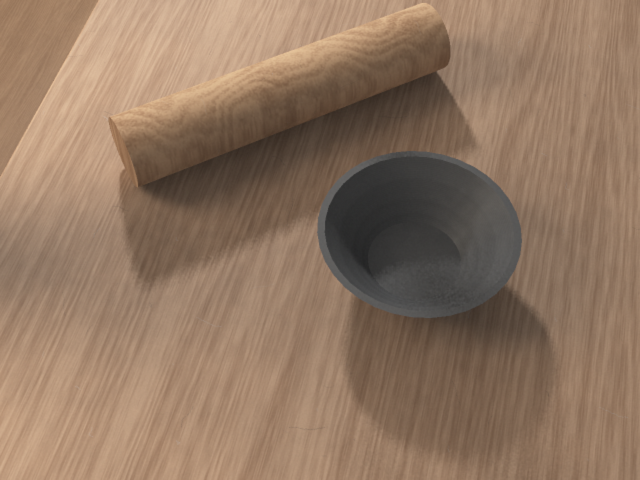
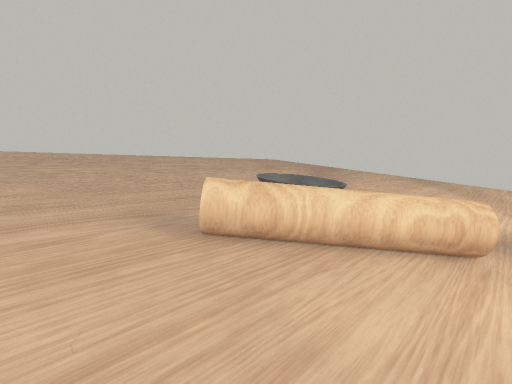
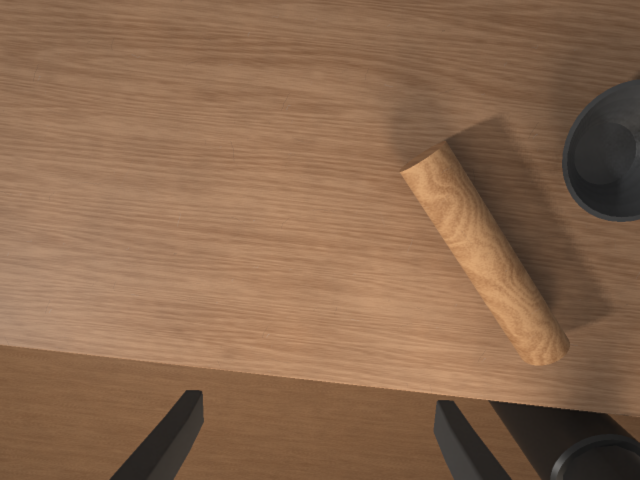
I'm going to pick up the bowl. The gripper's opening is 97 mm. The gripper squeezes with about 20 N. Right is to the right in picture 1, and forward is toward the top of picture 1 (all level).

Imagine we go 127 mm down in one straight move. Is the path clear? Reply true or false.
true
